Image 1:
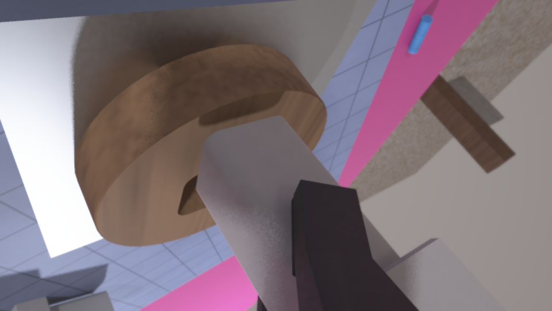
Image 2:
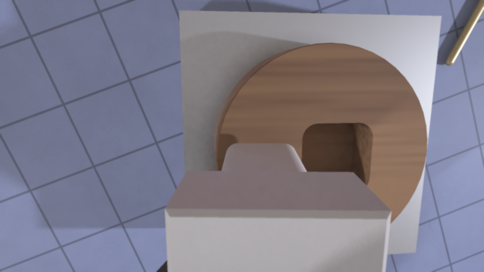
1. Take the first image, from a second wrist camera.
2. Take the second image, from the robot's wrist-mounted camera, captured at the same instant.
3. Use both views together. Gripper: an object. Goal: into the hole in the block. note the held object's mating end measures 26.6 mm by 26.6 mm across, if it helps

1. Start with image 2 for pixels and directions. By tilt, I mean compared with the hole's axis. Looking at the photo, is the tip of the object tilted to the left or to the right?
To the right.
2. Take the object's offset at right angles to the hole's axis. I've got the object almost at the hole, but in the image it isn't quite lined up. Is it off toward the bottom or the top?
bottom
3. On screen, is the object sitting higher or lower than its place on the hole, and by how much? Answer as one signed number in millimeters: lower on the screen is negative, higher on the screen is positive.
-4.1 mm
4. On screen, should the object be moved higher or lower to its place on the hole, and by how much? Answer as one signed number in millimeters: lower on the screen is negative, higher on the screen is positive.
+4.1 mm
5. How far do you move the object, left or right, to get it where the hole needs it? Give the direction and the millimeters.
33.4 mm right
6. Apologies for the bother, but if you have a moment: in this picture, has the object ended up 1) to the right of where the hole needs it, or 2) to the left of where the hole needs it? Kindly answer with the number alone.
2
